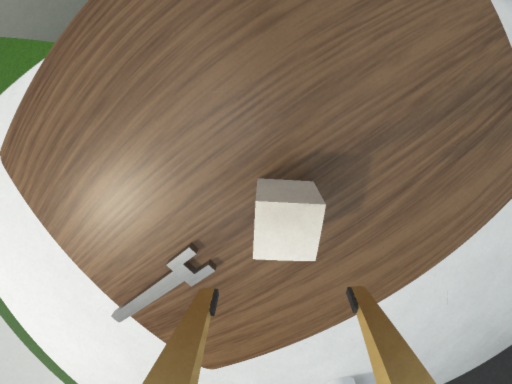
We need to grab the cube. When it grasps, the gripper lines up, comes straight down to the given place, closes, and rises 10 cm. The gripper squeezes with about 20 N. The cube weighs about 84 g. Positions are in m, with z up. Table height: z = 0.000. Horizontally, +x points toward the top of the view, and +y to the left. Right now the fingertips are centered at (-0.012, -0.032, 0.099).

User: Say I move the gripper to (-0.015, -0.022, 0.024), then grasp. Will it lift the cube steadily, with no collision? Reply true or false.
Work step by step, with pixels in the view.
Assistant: Open fingertips: (221, 224) and (306, 224)
Their height above the table: 0.024 m
Way in: a finger hits the cube at (311, 236).
Answer: false
